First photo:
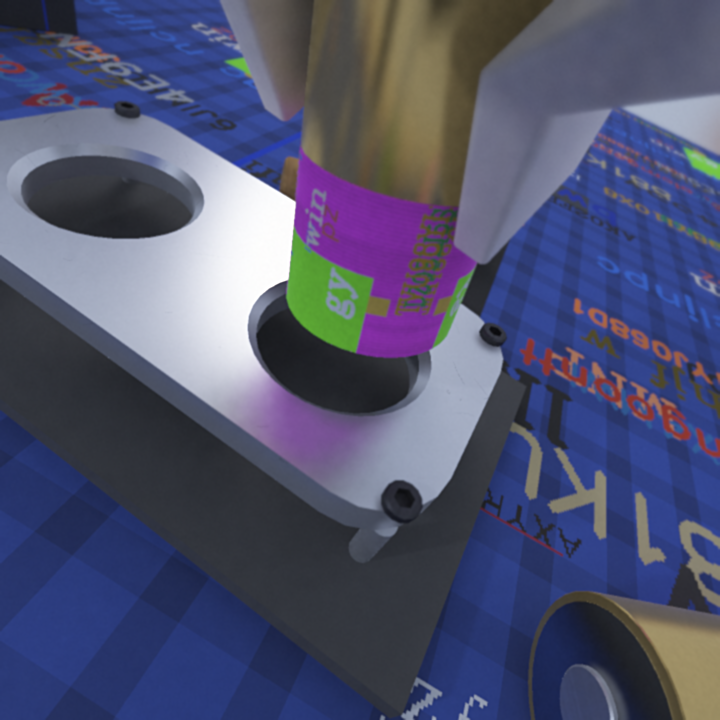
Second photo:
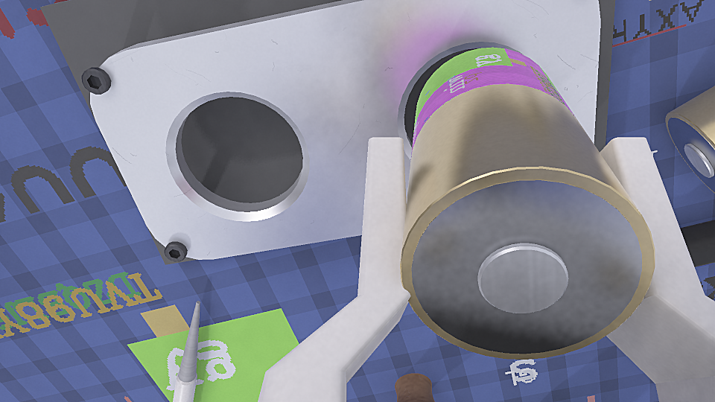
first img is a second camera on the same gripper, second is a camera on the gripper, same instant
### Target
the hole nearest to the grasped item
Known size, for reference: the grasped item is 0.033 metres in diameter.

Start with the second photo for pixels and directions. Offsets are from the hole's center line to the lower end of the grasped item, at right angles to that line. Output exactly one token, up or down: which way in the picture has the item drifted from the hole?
up
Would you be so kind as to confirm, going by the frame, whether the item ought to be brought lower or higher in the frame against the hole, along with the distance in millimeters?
Lower, 3.7 mm
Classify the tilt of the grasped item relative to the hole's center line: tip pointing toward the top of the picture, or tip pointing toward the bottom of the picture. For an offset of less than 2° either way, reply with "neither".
neither
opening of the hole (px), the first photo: (343, 337)
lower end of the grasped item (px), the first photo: (370, 303)
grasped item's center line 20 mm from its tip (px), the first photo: (393, 206)
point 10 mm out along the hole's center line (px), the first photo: (358, 301)
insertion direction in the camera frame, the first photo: [-0.30, 0.65, 0.70]
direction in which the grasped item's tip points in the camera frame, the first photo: [-0.19, 0.73, 0.65]
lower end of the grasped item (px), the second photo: (484, 116)
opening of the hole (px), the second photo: (472, 118)
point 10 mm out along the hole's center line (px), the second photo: (481, 133)
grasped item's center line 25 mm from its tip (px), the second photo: (494, 161)
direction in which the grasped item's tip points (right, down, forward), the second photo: [0.15, -0.50, 0.85]
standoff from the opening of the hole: 8.4 mm
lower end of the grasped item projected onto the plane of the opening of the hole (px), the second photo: (476, 104)
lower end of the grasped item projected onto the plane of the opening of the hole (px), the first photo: (357, 332)
